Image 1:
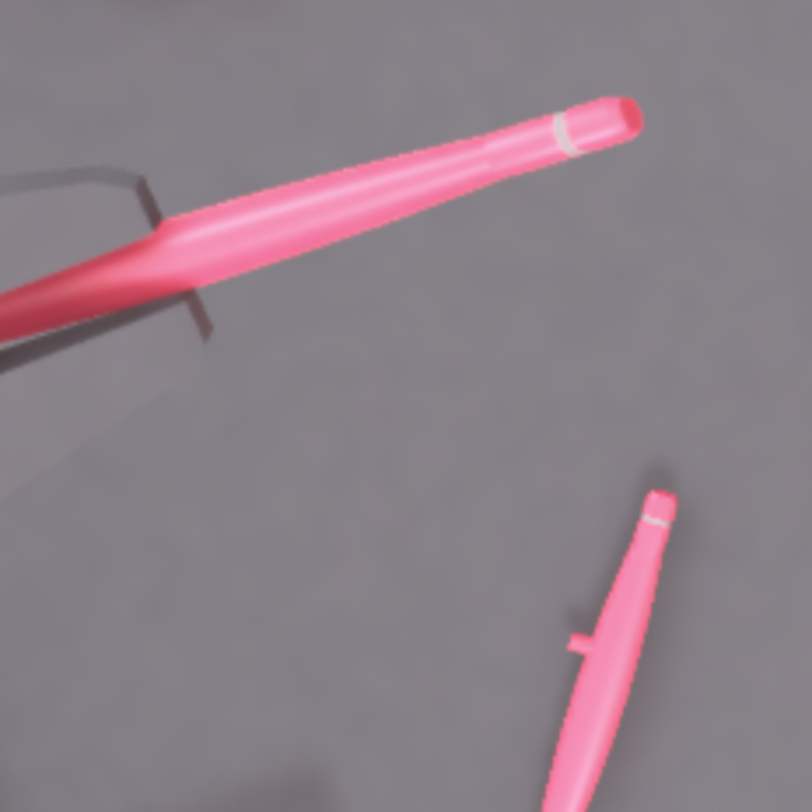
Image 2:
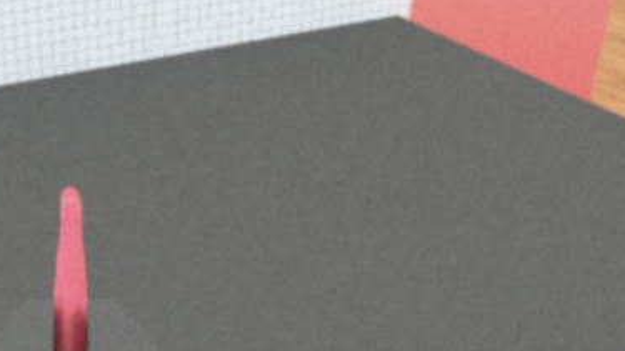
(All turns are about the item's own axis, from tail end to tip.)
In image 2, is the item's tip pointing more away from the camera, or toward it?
away
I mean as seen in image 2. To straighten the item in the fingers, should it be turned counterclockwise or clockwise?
clockwise
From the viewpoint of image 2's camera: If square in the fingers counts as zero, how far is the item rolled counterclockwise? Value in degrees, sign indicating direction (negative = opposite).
16.9
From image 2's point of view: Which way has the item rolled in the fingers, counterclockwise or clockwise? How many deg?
16.9 deg counterclockwise
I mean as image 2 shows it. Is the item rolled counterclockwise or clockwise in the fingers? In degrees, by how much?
16.9 deg counterclockwise
